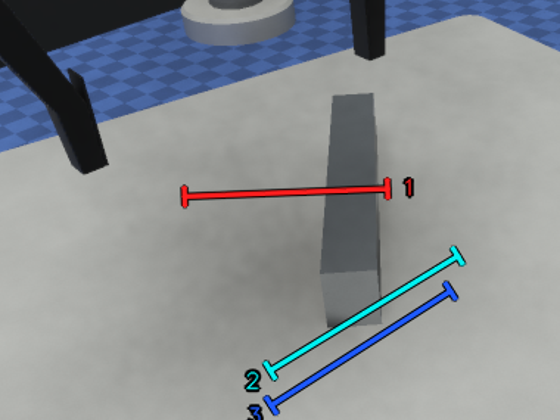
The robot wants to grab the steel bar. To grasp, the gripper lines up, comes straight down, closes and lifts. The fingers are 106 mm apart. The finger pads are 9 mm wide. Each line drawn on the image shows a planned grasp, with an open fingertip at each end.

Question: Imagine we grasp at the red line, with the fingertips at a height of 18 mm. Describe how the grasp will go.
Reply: It's held firmly, and lifts cleanly.
